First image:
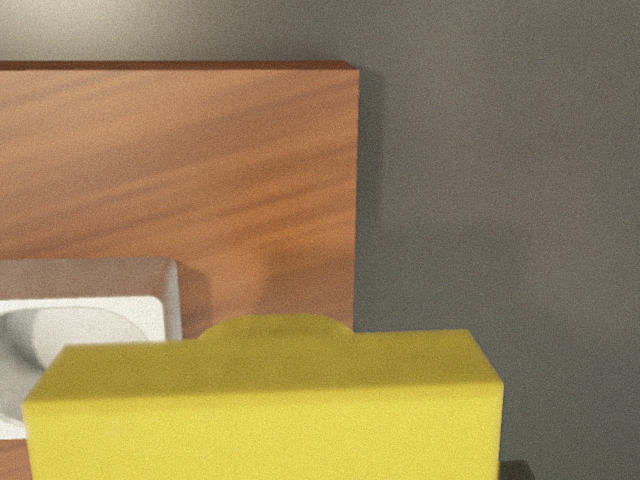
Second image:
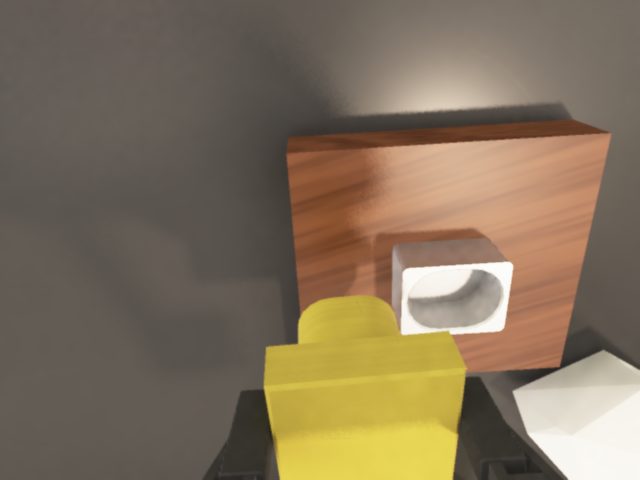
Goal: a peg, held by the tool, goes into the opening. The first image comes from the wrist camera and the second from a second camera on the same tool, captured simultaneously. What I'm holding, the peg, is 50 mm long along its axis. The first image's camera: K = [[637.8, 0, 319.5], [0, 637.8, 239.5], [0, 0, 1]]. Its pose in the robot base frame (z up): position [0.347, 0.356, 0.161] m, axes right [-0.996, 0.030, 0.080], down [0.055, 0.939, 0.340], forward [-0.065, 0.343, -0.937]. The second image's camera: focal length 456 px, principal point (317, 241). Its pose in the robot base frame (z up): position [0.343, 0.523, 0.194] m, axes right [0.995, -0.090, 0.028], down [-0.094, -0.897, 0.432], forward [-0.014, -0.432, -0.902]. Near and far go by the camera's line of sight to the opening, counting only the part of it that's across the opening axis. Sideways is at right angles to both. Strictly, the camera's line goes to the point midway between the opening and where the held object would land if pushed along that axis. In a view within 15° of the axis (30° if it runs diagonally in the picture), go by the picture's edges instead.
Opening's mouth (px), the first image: (62, 370)
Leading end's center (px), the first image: (277, 378)
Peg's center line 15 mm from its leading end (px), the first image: (277, 421)
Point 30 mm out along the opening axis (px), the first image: (4, 474)
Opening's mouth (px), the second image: (455, 301)
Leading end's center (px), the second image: (346, 325)
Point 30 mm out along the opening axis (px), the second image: (483, 352)
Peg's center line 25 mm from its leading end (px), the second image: (355, 376)
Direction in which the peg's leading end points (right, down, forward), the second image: [-0.06, -0.49, 0.87]
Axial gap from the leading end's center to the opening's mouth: 8.6 mm
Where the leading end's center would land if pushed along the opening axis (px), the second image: (344, 311)
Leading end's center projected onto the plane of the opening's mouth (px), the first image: (277, 354)
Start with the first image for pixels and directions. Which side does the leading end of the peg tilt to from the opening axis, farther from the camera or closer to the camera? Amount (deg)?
3° farther
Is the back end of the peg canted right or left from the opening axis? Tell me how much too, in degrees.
2° left
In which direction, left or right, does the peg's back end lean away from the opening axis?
Left
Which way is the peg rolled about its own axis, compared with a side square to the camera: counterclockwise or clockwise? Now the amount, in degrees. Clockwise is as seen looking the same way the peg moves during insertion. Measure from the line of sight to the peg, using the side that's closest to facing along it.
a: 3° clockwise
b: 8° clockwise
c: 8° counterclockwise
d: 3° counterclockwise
d
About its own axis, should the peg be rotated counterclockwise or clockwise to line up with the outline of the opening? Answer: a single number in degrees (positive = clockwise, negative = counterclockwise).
1
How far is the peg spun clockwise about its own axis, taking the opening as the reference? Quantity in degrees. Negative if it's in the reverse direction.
-1
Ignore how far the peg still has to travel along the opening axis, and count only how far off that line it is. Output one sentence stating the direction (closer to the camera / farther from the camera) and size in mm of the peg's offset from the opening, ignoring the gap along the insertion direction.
The peg is 14.1 mm closer to the camera.
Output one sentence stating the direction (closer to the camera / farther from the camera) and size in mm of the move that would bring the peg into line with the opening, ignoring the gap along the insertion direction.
Move it 14.1 mm farther from the camera.
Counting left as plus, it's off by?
-39.9 mm
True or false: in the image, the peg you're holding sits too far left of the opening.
False
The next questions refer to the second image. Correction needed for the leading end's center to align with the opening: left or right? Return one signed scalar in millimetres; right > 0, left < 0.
41.0
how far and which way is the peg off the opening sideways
41.0 mm left
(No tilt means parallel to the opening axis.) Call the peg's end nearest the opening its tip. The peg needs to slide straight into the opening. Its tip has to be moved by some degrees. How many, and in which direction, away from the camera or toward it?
4 degrees, away from the camera.
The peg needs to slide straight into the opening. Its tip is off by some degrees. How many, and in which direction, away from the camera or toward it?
4 degrees, toward the camera.
